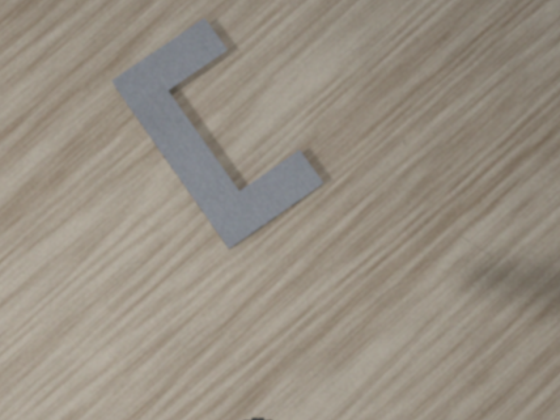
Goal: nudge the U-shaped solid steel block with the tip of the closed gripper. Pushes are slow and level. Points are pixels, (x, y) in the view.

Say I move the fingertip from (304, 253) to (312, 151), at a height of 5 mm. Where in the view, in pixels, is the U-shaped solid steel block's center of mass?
(206, 141)

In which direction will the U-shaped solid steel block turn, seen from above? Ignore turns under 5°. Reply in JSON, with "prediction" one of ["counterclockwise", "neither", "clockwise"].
{"prediction": "counterclockwise"}
